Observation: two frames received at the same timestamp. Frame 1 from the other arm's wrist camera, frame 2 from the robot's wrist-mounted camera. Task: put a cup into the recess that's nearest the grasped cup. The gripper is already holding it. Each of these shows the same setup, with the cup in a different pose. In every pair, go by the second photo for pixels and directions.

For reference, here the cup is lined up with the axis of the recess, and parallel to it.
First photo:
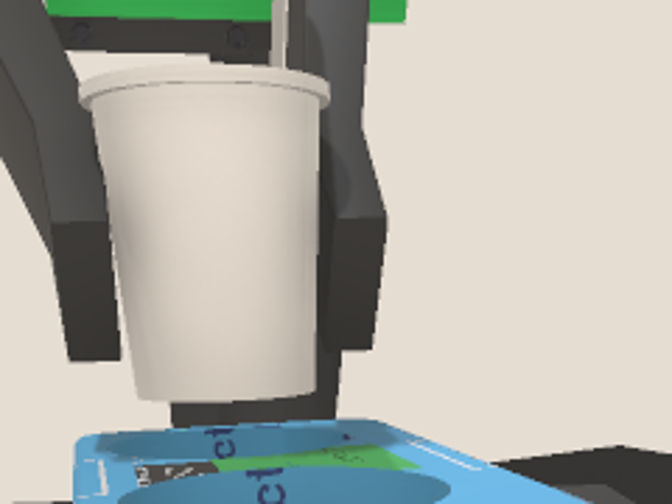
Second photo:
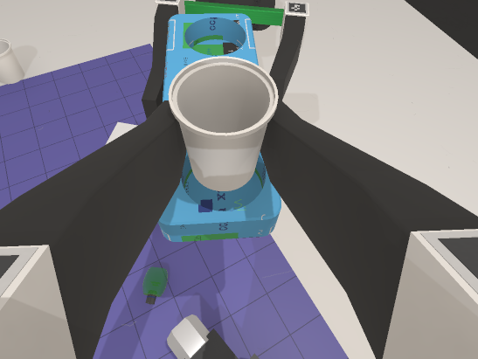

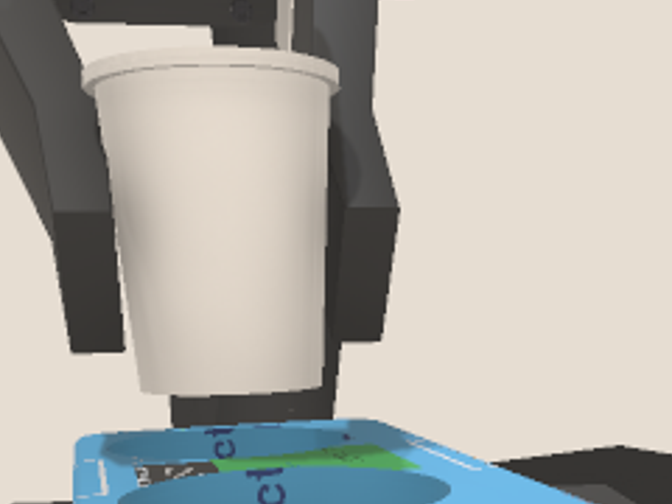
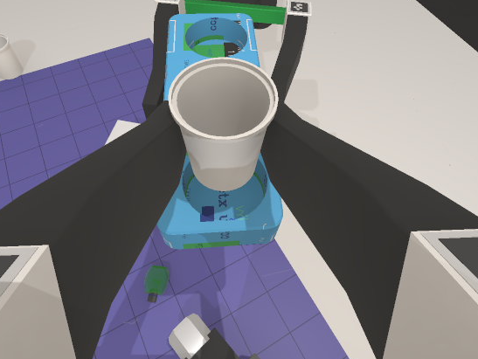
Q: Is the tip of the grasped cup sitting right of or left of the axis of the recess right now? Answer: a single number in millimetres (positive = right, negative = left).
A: -0.7
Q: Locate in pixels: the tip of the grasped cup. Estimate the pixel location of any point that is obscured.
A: (223, 162)
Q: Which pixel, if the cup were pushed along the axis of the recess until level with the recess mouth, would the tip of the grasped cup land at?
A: (223, 172)

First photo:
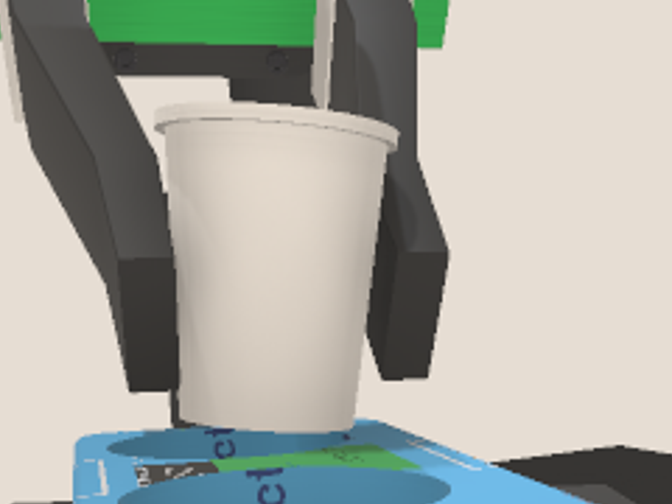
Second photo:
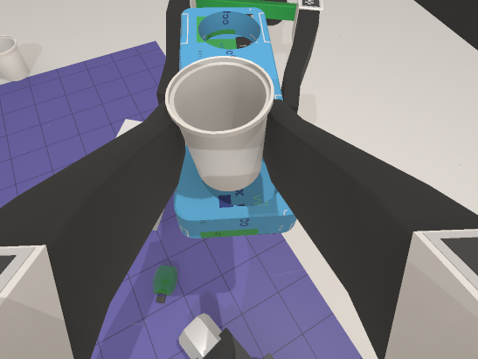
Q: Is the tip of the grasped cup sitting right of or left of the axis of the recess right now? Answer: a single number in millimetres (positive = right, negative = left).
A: -6.2
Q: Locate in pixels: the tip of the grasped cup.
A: (229, 163)
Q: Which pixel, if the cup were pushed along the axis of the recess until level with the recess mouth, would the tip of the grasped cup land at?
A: (229, 166)

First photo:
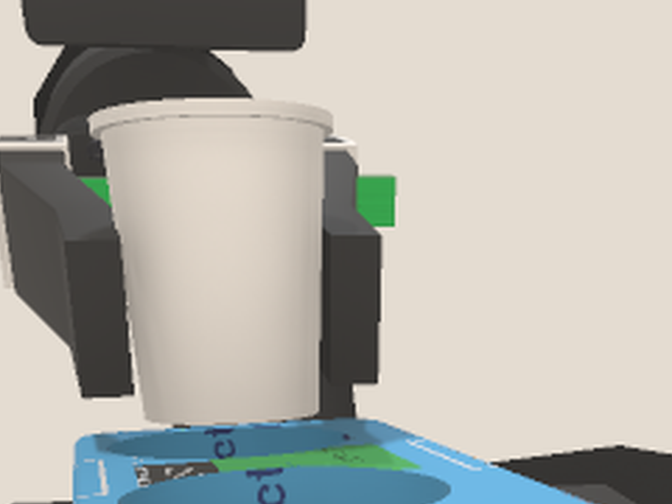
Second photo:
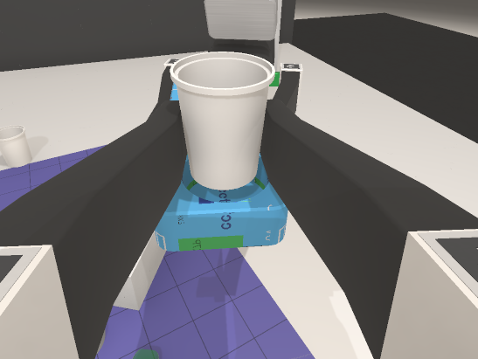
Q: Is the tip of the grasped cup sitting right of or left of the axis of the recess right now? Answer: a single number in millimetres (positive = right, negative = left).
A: -0.9
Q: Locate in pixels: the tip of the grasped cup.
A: (223, 167)
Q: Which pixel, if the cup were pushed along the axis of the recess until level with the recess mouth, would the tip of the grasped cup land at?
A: (224, 175)

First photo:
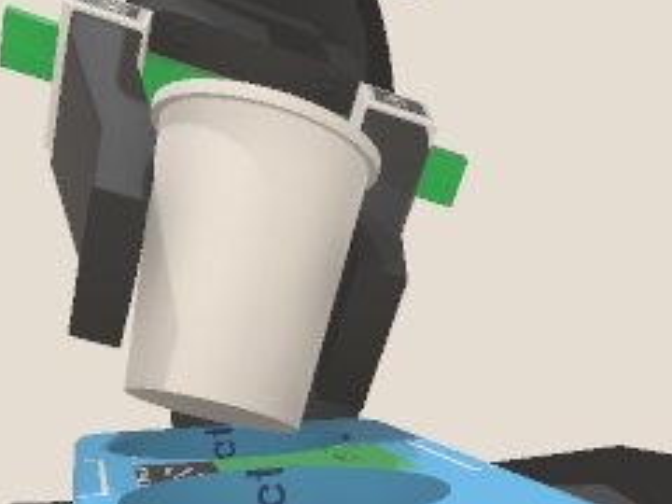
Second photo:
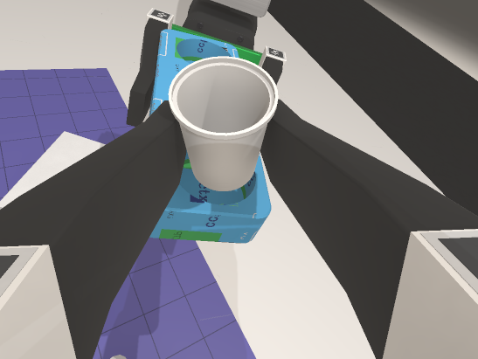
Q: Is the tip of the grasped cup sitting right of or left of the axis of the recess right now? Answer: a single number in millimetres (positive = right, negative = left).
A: +2.5
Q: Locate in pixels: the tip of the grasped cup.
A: (223, 162)
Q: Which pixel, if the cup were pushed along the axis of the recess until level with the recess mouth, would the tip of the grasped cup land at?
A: (220, 170)
